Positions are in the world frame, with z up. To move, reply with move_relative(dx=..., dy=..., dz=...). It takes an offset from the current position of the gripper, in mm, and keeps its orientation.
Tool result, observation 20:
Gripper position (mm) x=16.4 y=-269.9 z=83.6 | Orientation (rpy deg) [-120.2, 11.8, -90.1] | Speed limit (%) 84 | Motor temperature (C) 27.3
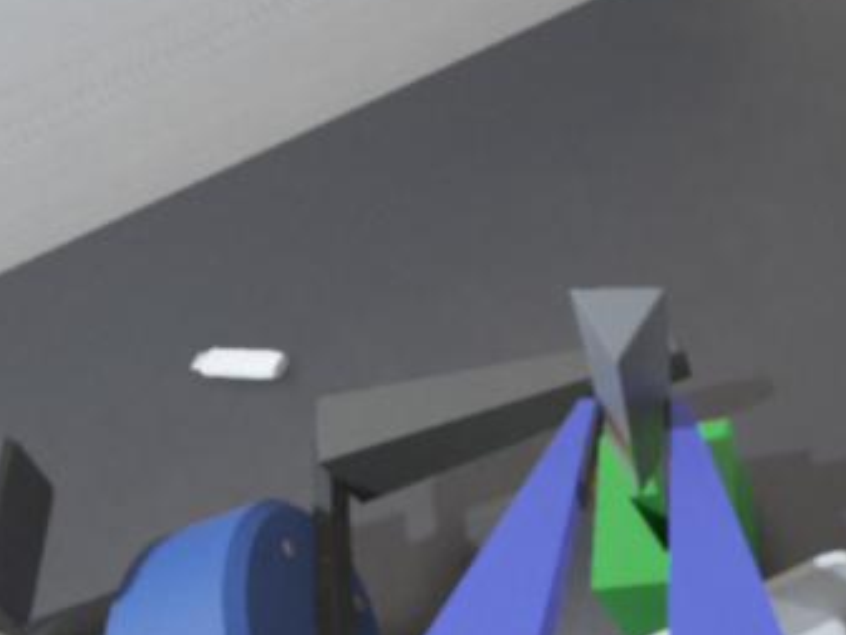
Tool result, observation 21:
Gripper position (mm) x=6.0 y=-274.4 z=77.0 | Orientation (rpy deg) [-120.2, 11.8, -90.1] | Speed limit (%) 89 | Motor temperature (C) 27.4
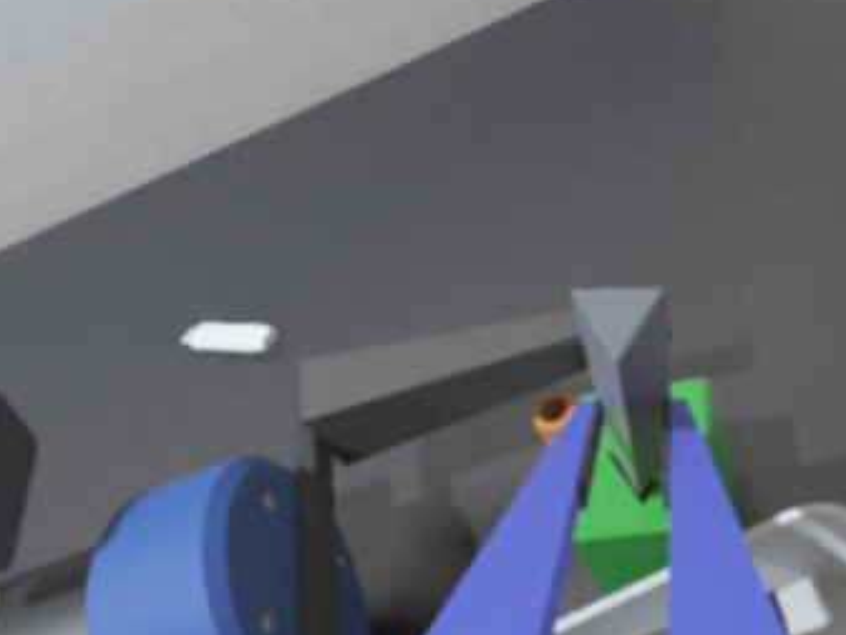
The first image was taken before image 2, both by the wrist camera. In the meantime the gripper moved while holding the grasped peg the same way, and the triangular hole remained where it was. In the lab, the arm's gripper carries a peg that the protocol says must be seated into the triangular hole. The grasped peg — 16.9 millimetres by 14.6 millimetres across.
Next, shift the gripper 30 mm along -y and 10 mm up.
move_relative(dx=0.0, dy=-30.0, dz=10.0)

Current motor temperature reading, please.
27.4 C
